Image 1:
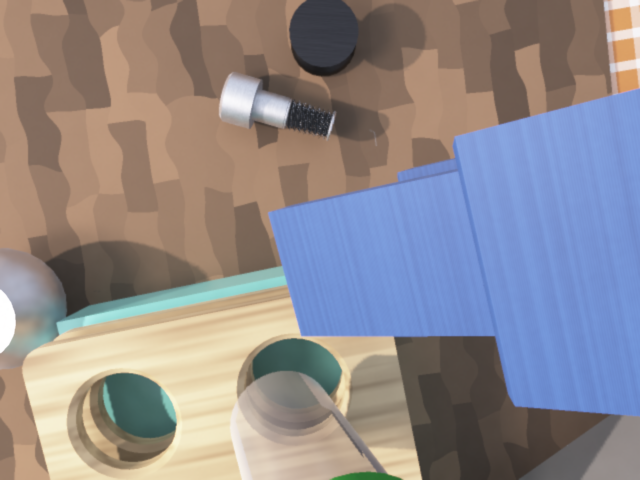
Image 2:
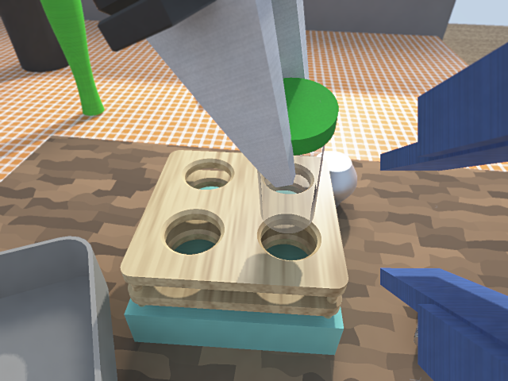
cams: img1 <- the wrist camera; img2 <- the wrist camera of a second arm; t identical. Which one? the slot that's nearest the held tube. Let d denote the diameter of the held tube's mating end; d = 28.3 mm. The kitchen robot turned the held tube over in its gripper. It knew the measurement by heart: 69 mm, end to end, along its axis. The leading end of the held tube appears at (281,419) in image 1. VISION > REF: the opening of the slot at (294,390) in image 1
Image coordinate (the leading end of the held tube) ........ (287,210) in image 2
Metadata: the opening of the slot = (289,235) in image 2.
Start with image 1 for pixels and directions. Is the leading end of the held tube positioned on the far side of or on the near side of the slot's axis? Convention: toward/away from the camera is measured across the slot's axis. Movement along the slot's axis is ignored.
far side
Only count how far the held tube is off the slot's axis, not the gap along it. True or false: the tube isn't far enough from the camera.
False
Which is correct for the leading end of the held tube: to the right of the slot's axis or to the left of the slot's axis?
left
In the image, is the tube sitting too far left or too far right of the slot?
Left
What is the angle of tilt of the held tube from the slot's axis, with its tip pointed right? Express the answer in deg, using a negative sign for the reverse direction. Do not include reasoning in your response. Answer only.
-15
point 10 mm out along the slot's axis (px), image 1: (293,402)
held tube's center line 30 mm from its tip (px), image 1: (308,474)
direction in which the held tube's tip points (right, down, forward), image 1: [-0.26, -0.10, 0.96]
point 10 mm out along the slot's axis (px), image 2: (290,222)
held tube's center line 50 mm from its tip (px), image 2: (289,143)
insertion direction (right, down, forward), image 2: [-0.02, 0.77, 0.63]
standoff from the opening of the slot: 1.51 cm
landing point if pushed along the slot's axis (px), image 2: (285,230)
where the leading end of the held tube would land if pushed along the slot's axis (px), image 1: (284,399)
